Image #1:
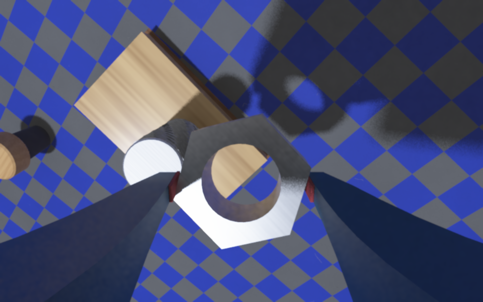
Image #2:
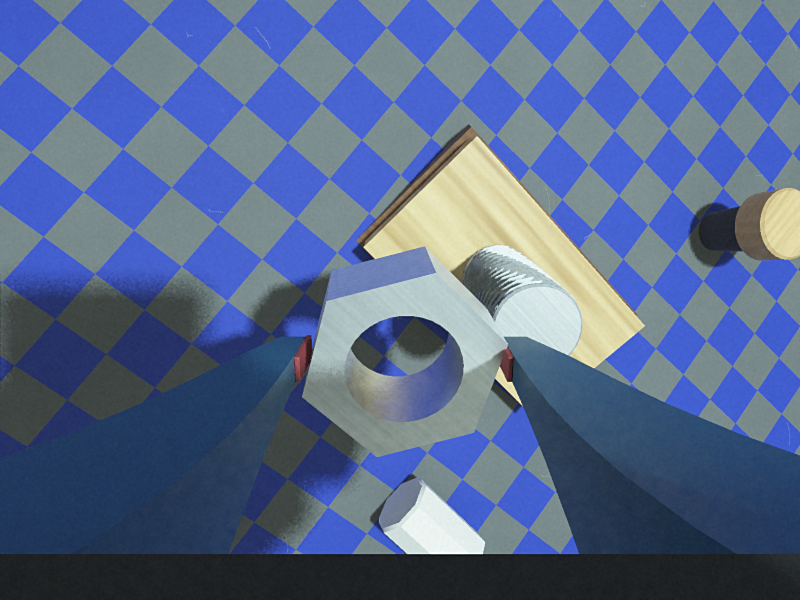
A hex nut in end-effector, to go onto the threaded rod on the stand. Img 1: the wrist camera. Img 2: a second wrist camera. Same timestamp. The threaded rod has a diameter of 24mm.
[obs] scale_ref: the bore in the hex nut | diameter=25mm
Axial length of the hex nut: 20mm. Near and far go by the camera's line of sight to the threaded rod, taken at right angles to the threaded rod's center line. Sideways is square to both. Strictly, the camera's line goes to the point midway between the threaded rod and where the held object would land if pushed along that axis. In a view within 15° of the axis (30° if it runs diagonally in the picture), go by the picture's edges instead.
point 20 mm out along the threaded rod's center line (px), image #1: [136, 184]
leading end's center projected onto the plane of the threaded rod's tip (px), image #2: [398, 328]
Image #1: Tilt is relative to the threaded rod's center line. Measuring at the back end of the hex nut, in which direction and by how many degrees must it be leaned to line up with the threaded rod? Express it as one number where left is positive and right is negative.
-5°
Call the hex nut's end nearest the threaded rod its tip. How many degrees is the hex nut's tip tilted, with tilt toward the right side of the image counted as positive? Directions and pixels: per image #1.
5°
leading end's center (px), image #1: [245, 171]
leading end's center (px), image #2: [398, 331]
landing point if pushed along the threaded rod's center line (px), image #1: [245, 169]
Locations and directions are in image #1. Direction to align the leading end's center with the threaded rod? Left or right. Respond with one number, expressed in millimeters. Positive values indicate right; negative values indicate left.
-30.9
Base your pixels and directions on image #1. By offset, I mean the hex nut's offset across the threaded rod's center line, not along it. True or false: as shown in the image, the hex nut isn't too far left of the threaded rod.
True
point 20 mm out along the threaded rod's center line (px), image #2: [561, 359]
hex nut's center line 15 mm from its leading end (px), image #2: [402, 359]
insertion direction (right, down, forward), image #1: [0.02, -0.21, 0.98]
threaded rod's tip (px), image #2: [537, 328]
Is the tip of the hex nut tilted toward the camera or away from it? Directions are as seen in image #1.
away
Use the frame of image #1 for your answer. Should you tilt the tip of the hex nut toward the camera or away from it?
toward
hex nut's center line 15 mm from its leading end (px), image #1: [242, 180]
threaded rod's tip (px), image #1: [152, 168]
